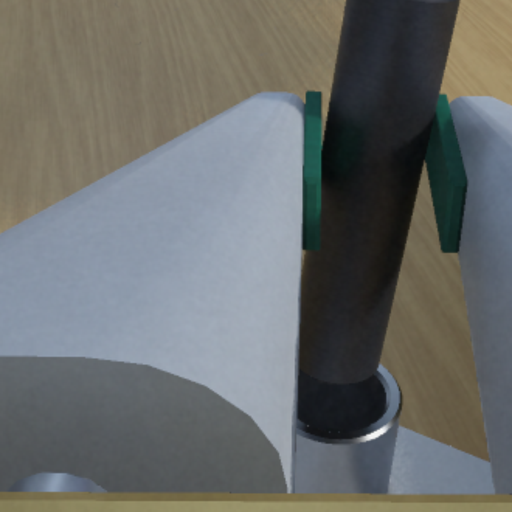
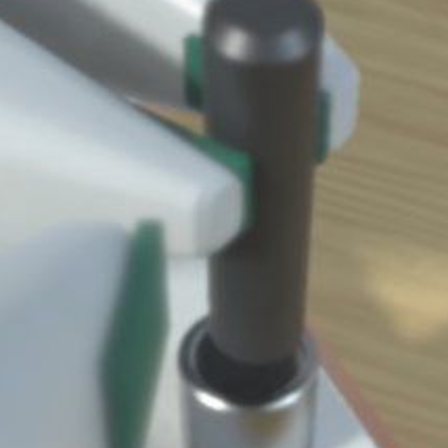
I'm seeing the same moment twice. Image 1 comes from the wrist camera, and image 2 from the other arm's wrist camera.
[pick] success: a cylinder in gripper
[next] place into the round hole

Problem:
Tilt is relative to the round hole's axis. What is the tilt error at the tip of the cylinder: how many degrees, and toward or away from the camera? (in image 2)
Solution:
5° away from the camera
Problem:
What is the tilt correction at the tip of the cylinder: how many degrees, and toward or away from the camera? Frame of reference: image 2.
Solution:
5° toward the camera
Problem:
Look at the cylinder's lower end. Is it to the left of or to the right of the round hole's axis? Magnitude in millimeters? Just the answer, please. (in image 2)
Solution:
right, 0.9 mm
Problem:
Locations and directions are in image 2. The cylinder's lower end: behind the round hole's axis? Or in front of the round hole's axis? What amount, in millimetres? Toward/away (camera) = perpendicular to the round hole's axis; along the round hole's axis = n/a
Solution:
behind, 0.1 mm
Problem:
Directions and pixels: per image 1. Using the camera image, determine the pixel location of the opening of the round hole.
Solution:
(335, 391)
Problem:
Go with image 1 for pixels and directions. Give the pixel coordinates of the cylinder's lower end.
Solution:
(332, 363)
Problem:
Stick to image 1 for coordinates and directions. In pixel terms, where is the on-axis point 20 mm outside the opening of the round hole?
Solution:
(351, 255)
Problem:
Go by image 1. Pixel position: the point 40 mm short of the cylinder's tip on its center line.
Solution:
(394, 43)
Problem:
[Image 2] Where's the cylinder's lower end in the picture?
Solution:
(256, 332)
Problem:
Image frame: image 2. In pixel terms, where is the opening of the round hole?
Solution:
(248, 354)
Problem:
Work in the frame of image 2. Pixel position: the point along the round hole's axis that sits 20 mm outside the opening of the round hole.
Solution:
(249, 229)
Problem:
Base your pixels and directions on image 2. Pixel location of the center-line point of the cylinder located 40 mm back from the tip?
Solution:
(262, 69)
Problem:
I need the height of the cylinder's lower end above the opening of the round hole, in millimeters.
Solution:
3.7 mm
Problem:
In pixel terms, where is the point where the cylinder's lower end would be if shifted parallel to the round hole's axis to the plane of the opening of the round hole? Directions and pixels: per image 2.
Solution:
(256, 353)
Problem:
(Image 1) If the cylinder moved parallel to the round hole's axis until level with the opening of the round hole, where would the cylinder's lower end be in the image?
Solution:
(330, 387)
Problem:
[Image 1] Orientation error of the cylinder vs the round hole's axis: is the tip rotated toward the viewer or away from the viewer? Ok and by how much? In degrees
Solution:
toward, 4 deg
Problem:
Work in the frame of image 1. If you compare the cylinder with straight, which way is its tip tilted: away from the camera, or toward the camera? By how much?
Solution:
Toward the camera, 4 degrees
